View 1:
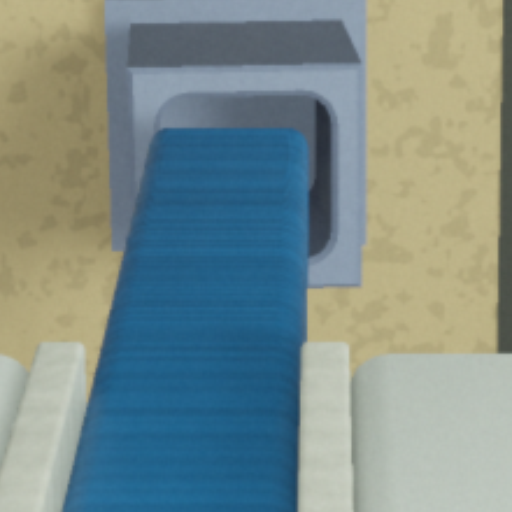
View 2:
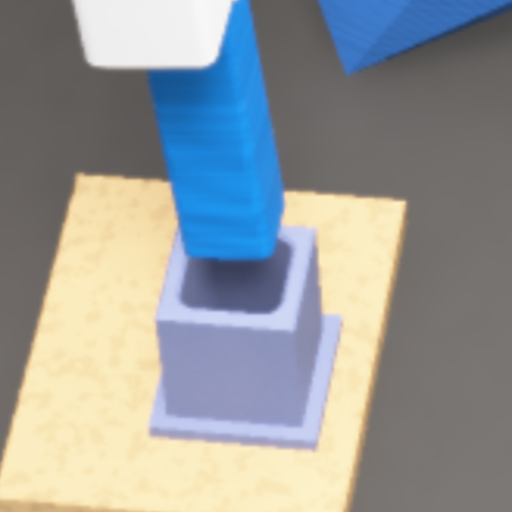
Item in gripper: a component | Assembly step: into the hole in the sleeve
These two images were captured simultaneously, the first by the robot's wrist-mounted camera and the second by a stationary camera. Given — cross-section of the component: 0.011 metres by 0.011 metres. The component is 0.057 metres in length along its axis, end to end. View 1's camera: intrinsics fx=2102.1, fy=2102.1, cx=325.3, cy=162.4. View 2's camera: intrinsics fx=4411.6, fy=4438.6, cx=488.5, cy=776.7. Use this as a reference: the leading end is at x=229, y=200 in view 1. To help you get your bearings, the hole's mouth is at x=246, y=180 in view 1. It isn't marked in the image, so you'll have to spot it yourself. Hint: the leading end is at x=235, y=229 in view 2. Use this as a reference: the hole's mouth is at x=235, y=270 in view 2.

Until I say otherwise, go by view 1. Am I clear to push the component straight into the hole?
Not yet. Swing the component's rear end 4 deg to the right and 5 deg toward the top of the picture, pivoting on its leading end. Shift the component 1.4 mm to the right. Then guide it straight in.
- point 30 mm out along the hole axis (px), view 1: x=267, y=310
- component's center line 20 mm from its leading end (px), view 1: x=215, y=316
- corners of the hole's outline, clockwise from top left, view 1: x=159, y=99, x=331, y=95, x=332, y=260, x=163, y=264
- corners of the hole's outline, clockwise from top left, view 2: x=194, y=229, x=294, y=237, x=278, y=313, x=176, y=304
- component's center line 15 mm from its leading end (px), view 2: x=216, y=132
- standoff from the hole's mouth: 5.7 mm
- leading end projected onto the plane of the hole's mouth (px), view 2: x=238, y=262
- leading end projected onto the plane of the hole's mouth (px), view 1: x=227, y=179
